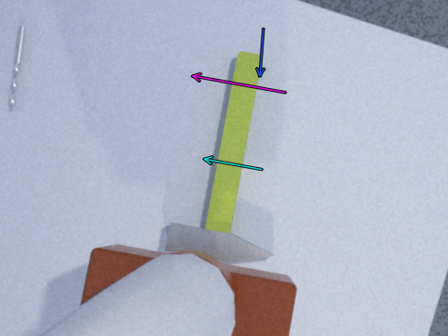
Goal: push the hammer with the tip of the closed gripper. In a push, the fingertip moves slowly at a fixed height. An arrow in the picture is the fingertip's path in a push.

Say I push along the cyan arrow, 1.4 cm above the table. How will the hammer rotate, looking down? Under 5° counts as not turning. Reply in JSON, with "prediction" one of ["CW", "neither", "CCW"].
{"prediction": "CCW"}
